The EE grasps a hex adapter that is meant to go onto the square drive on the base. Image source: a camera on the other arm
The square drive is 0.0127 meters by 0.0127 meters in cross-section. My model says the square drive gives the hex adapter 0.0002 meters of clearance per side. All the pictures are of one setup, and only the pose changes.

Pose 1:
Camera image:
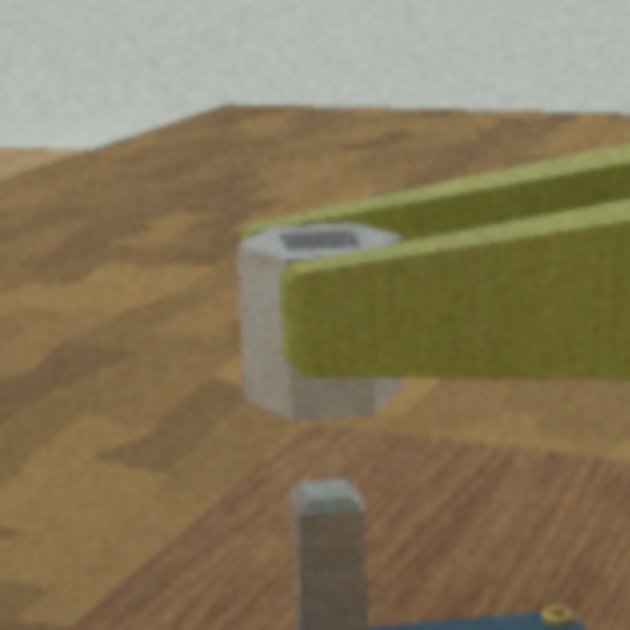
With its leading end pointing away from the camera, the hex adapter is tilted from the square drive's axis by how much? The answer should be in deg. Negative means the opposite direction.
0
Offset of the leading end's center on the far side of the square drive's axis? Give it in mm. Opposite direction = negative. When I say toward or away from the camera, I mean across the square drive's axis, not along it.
-0.1
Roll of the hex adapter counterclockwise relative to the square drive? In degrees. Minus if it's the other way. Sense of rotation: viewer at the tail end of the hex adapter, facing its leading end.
0
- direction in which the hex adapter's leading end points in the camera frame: [0.03, 0.94, 0.34]

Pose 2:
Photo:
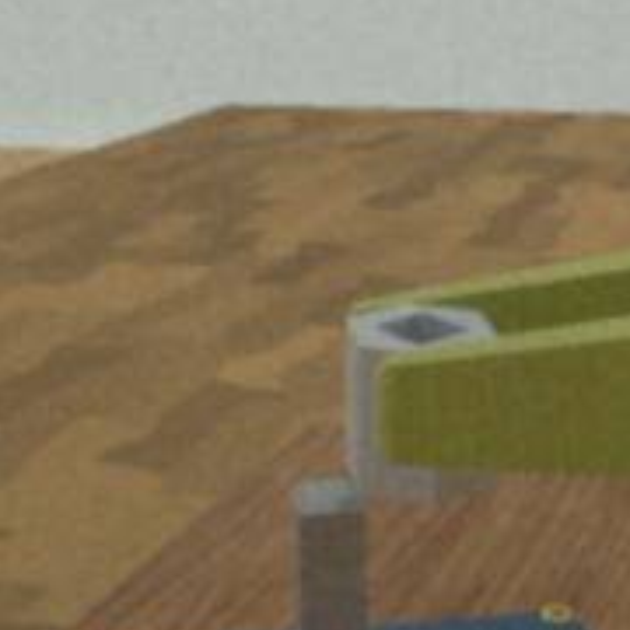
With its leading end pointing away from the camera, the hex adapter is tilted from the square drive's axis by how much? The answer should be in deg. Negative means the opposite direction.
3
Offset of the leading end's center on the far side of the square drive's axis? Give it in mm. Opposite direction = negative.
3.2
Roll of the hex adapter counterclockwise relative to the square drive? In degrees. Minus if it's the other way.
31
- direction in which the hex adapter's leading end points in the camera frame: [0.01, 0.92, 0.39]

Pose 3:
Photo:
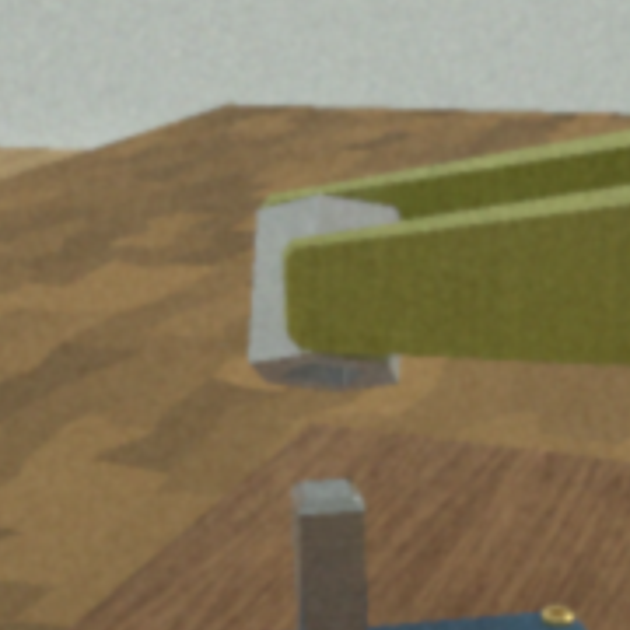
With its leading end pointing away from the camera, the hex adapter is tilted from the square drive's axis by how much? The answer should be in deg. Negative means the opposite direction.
-32
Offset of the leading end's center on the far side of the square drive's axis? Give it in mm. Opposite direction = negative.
-1.5
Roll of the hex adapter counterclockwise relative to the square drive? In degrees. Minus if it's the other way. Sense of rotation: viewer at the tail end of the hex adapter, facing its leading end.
12
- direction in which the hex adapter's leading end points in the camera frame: [-0.05, 0.98, -0.21]

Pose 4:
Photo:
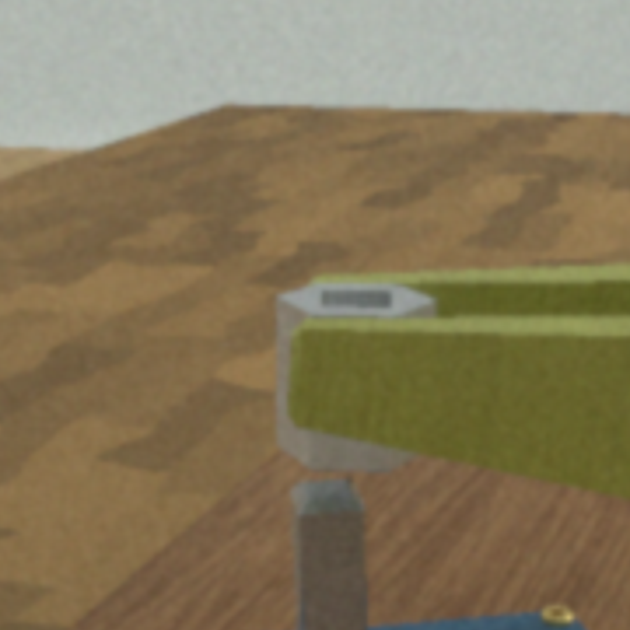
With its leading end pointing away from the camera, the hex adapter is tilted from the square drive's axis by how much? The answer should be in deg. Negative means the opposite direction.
-2
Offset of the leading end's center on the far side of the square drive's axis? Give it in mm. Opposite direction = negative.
4.0
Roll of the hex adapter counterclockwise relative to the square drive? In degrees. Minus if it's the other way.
-11
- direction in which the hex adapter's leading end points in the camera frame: [-0.01, 0.95, 0.30]

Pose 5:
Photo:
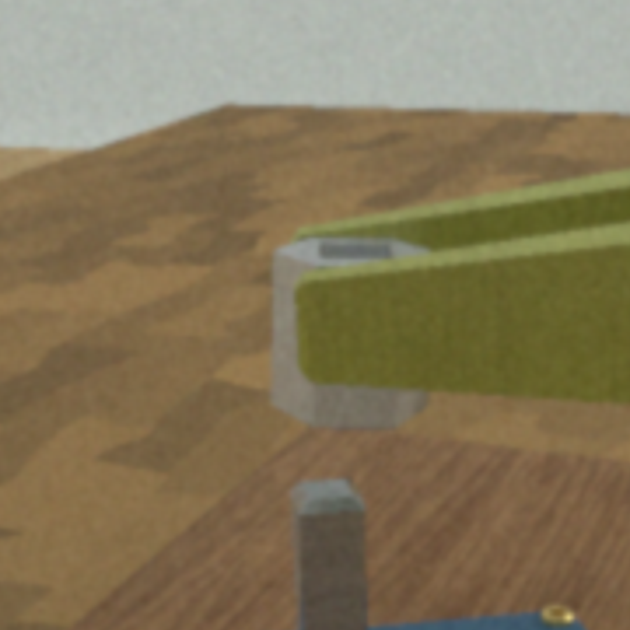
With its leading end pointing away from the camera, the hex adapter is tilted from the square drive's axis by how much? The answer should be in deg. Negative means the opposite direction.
-2
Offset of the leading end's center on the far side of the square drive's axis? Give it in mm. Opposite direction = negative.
1.0
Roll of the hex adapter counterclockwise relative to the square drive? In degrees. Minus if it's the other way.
-6
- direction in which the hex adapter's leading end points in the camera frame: [-0.02, 0.95, 0.31]

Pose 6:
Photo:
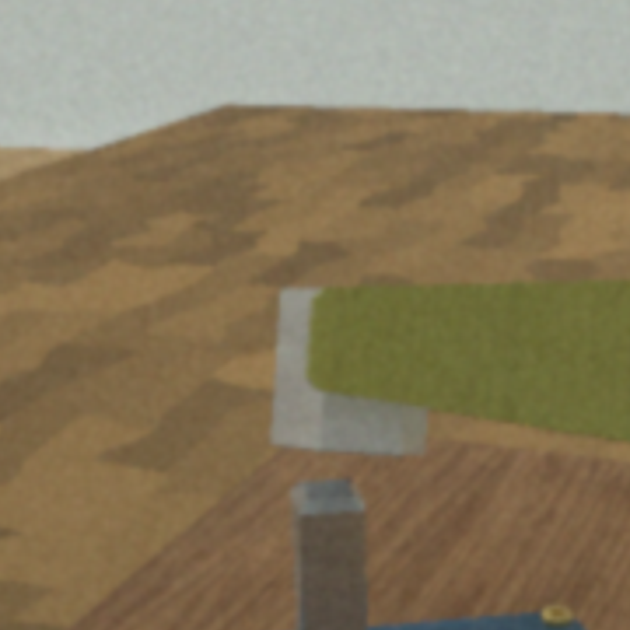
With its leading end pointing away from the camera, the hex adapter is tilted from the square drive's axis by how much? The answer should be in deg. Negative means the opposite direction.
-19
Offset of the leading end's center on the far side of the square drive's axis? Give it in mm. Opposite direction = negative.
1.0
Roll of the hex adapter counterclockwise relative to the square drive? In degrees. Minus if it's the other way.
0
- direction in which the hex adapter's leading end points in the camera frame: [-0.07, 1.00, 0.02]

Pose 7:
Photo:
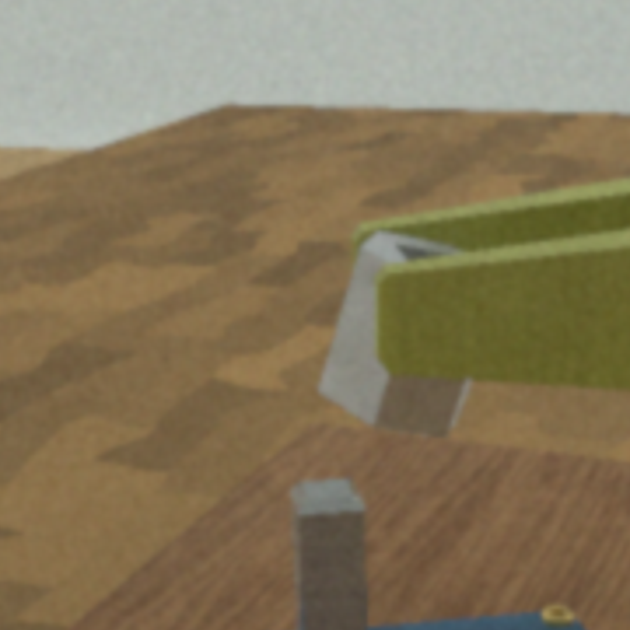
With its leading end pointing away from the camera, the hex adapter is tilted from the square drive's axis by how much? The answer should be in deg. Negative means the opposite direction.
2
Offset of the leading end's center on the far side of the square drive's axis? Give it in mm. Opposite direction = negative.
7.1
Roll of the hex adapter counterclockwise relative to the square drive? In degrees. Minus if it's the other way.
7
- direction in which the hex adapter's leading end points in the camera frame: [-0.26, 0.89, 0.37]

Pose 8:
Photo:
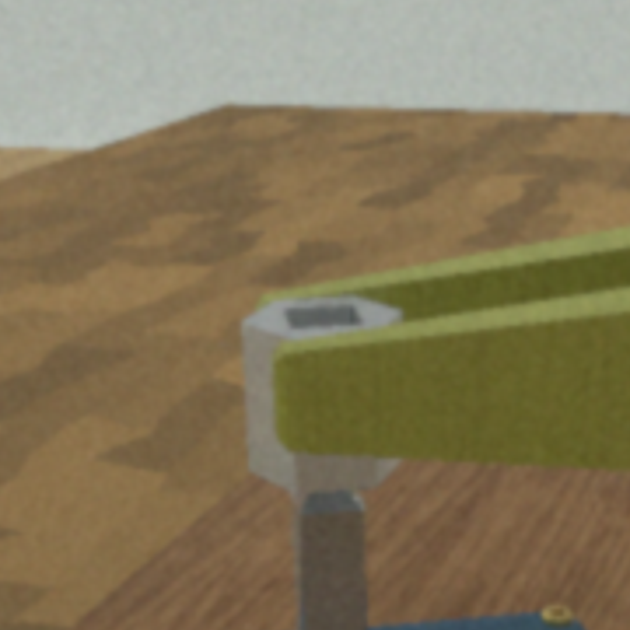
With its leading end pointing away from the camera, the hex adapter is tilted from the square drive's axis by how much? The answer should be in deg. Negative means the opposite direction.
0
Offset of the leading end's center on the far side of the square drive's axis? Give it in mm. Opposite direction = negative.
0.0
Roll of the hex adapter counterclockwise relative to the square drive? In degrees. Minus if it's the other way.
0
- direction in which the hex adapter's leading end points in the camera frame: [0.03, 0.94, 0.34]
